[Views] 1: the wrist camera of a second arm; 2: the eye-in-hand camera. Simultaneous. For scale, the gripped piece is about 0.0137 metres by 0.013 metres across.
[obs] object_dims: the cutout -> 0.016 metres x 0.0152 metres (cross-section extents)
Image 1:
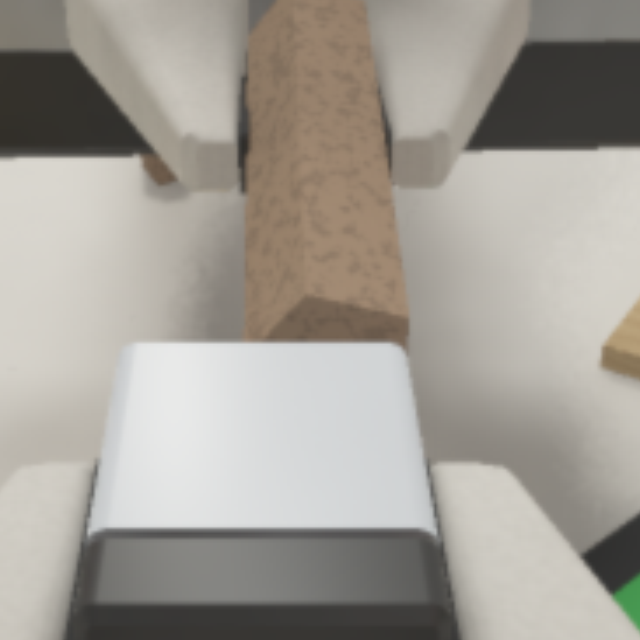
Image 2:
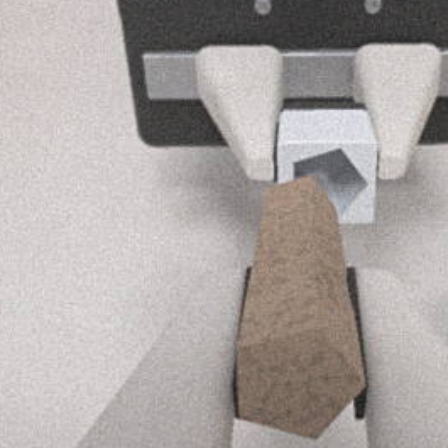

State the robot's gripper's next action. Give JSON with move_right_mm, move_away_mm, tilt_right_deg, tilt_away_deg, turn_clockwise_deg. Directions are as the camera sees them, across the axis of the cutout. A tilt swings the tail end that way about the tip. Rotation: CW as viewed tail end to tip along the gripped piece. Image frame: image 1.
{"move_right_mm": -5.7, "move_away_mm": -0.1, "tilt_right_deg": 0, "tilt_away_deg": 9, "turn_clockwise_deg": -1}
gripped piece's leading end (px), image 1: (333, 357)
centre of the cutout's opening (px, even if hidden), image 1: (262, 446)
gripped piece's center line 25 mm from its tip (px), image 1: (321, 171)
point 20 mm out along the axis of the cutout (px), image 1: (262, 294)
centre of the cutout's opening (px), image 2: (326, 184)
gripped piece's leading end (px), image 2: (298, 209)
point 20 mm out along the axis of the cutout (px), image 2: (331, 237)
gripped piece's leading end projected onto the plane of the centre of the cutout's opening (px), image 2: (298, 183)
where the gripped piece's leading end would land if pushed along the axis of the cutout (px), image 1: (341, 444)
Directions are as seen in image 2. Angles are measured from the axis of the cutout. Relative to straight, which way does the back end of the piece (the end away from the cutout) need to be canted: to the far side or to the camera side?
Far side
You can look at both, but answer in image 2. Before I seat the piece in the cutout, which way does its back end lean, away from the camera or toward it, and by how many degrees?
Toward the camera, by 9 degrees.
